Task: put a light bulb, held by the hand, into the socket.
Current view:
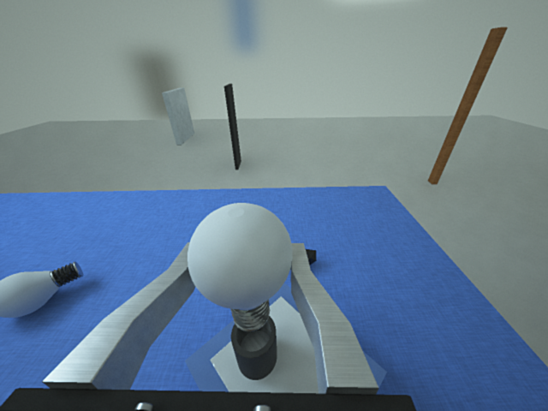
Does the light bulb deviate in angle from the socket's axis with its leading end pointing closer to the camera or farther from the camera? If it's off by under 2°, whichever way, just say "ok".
ok

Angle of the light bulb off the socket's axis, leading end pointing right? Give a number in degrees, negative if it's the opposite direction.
0

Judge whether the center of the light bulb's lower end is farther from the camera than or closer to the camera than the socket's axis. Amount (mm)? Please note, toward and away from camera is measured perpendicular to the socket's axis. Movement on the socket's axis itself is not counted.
closer, 4 mm
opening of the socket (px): [253, 332]
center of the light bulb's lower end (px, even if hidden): [251, 313]
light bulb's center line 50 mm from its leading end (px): [243, 263]
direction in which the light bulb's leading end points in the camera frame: [0.01, 0.84, 0.54]
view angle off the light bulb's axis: 31°
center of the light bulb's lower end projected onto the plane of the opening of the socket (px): [255, 336]
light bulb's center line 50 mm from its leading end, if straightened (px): [244, 264]
